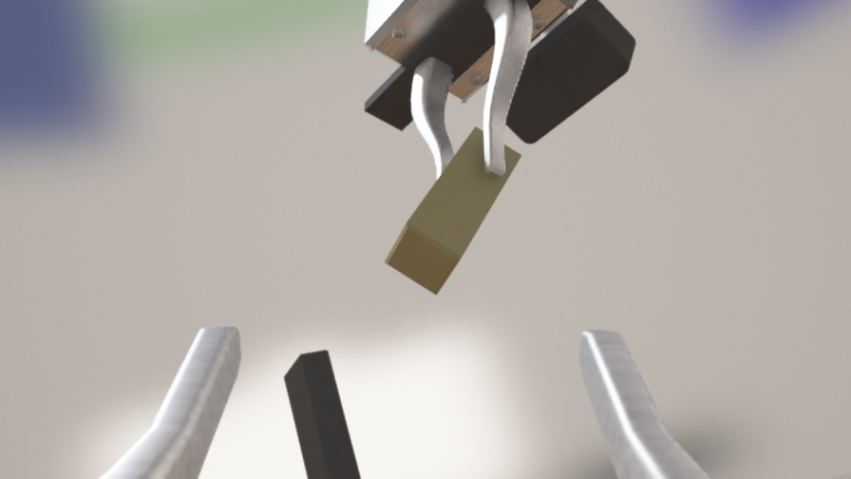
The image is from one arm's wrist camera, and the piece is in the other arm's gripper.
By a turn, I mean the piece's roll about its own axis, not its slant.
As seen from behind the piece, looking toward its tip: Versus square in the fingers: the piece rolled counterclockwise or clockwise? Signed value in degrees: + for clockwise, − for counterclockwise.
16

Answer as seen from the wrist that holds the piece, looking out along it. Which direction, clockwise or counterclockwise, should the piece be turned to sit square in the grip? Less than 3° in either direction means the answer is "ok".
Counterclockwise

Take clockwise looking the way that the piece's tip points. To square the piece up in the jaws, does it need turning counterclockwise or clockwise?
Counterclockwise
